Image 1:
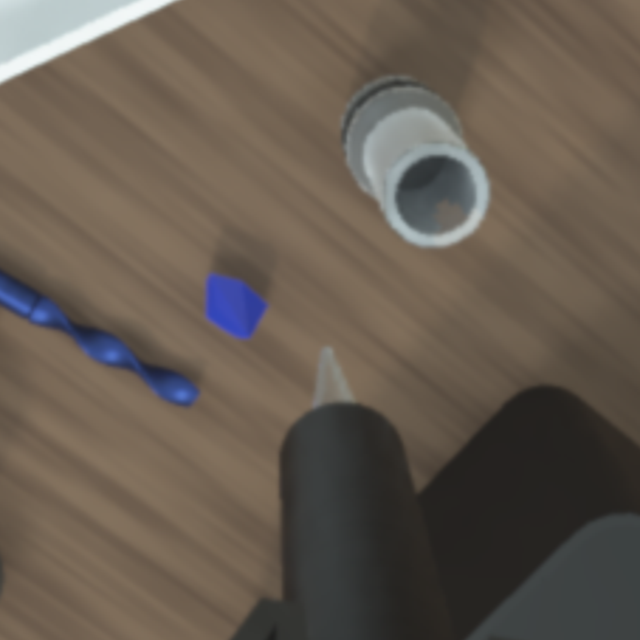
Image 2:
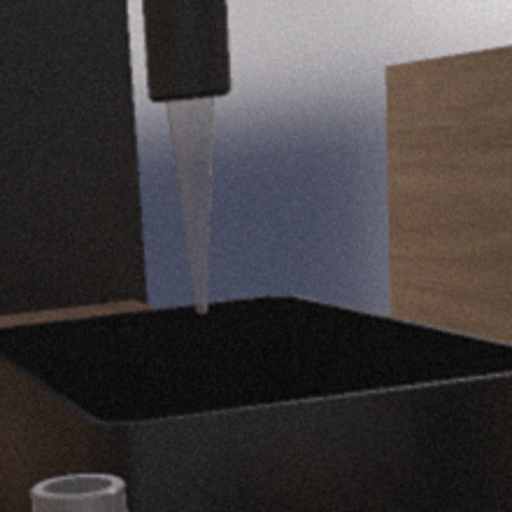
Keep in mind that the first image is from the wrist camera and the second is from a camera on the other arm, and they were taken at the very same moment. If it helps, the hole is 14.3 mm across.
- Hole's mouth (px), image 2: (77, 485)
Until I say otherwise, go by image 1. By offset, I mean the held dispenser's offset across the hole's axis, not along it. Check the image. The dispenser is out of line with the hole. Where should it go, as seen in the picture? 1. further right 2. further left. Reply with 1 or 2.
1
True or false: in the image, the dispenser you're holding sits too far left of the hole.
True
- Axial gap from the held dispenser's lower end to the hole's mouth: 32.1 mm
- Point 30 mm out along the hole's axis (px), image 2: (65, 337)
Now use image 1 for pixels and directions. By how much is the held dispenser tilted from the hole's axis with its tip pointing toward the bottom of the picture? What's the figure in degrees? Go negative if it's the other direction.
0
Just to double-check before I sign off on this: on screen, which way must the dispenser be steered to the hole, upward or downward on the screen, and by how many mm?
Upward, 18.2 mm
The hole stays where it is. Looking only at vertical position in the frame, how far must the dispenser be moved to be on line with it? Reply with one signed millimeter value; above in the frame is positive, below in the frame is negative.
+18.2 mm
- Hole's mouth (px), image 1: (435, 195)
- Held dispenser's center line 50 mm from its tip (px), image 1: (346, 493)
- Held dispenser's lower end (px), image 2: (201, 312)
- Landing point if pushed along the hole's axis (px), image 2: (210, 472)
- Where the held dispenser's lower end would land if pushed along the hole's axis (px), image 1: (318, 294)
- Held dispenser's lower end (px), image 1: (326, 352)
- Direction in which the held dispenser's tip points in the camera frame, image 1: [0.03, -0.34, 0.94]
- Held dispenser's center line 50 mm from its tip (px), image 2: (186, 41)
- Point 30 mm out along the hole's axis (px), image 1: (461, 236)
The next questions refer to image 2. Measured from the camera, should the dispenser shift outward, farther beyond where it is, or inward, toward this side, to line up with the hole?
Inward
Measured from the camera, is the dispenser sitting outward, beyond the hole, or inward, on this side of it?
Outward
